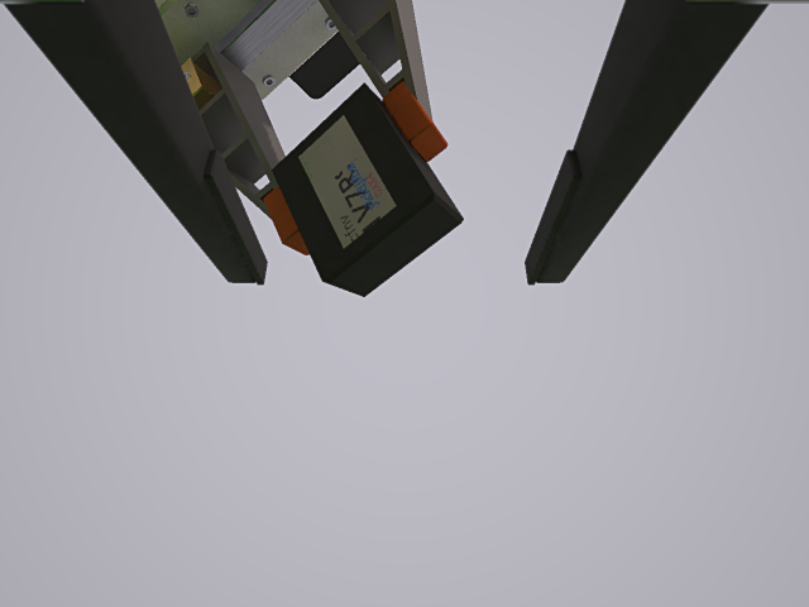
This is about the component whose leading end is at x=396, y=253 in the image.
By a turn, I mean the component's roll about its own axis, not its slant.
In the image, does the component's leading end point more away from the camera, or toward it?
toward
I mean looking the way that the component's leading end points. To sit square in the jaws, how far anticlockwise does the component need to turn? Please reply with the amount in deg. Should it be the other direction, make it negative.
+3
